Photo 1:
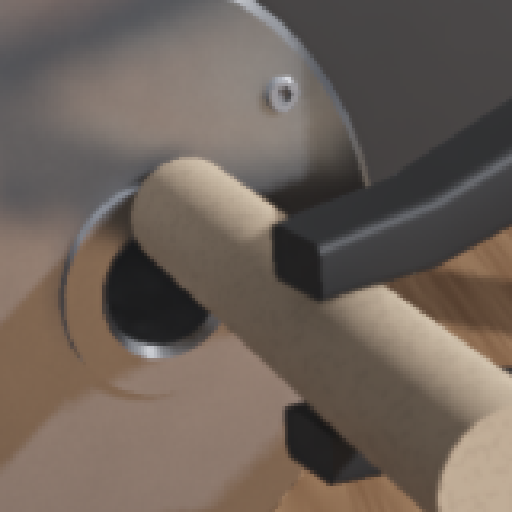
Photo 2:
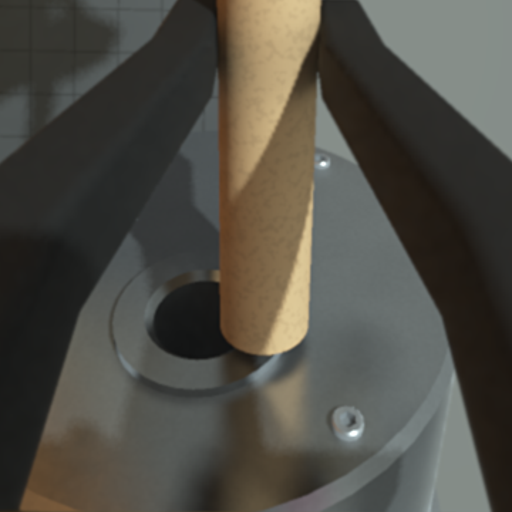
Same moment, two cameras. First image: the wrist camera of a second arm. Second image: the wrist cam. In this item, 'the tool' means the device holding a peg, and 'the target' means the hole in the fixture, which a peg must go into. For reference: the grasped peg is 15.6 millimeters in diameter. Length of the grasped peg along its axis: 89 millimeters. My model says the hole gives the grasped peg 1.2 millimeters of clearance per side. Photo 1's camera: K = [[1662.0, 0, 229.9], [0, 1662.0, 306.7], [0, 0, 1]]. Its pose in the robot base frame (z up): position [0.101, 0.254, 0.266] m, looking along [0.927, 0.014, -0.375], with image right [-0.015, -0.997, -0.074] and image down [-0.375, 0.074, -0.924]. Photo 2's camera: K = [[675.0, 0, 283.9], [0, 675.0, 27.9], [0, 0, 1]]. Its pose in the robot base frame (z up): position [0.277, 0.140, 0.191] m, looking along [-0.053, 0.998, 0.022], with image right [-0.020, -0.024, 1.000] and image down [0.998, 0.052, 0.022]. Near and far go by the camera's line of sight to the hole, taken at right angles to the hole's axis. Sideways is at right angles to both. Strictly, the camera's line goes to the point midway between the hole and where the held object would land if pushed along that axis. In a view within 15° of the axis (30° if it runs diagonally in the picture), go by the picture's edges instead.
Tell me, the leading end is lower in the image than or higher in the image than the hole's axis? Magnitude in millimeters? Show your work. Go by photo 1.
Leading end at (184, 212), hole at (169, 289)
Gap along the axis ≈ 0.9 mm
Pushed straight in, it lands at (181, 210)
Its miss has a component of 72.9 px toward the top of the picture
Scale that way ≈ 7.07 px/mm
Offset = 72.9 / 7.07 = 10.3 mm
=> 10.3 mm higher
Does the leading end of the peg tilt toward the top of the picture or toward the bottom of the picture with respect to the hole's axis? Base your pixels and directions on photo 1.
up
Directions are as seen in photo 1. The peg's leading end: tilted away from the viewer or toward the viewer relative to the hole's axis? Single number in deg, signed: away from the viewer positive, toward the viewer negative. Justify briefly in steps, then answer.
If it were straight, the peg would be seen about 30° from end-on
It's seen about 26° from end-on
Its rear end leans 30 - 26 = 4° toward the viewer, so its leading end points away from the viewer
=> 4
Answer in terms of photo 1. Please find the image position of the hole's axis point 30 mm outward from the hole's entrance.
(269, 358)
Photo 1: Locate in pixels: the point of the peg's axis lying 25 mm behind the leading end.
(252, 267)
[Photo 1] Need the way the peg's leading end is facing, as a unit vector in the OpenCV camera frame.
[-0.37, -0.33, 0.87]
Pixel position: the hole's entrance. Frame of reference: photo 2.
(203, 311)
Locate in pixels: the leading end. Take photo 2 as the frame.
(264, 321)
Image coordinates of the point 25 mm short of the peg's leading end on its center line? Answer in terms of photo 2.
(266, 198)
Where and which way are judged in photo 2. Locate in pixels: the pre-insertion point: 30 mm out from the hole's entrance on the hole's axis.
(199, 174)
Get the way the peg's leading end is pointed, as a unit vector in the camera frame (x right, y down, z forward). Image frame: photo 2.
[-0.02, 0.95, 0.30]
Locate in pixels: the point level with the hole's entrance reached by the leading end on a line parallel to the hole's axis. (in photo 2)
(264, 325)
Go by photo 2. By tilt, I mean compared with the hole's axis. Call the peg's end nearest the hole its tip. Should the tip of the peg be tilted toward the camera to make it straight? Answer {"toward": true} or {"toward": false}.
{"toward": false}
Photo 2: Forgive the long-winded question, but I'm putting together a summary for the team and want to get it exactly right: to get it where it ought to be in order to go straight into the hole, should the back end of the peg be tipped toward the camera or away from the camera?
Toward
